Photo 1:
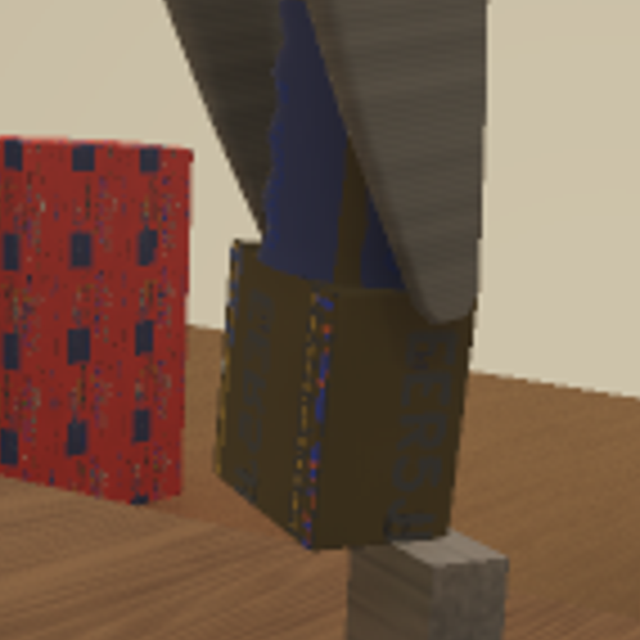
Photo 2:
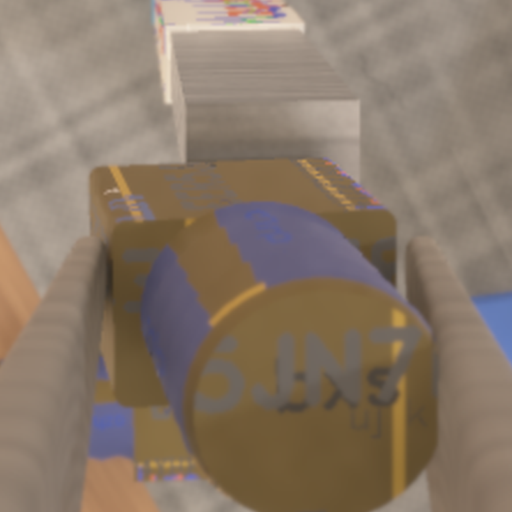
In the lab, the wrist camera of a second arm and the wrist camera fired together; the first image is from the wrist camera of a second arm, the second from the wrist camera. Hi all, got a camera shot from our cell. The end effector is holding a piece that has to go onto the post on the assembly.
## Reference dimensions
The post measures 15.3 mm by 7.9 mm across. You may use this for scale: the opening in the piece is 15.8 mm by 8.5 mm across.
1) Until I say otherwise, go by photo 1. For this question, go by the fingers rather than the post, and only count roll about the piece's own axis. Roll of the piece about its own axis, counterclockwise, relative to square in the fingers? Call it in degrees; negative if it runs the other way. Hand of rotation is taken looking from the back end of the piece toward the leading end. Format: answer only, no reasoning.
0

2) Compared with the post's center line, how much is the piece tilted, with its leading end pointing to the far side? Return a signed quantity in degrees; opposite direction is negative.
5

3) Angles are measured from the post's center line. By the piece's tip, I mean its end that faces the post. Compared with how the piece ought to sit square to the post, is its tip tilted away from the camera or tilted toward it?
Away from the camera

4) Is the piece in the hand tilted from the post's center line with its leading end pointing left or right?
left

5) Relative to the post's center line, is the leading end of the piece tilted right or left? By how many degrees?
left, 3 degrees
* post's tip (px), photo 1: x=428, y=539
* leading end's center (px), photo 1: x=327, y=504
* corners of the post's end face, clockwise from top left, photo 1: x=351, y=522, x=424, y=515, x=509, y=557, x=432, y=566
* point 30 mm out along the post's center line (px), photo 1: x=450, y=212
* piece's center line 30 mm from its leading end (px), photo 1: x=361, y=178
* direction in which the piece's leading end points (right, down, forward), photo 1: [-0.15, 0.95, 0.27]
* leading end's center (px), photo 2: x=213, y=241
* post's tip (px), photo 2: x=272, y=146
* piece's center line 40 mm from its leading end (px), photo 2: x=303, y=380
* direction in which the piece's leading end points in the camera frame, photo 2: [-0.17, -0.12, 0.98]
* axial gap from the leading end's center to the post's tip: 2.5 mm
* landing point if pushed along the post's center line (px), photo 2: x=212, y=234
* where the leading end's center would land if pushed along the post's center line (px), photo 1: x=326, y=531
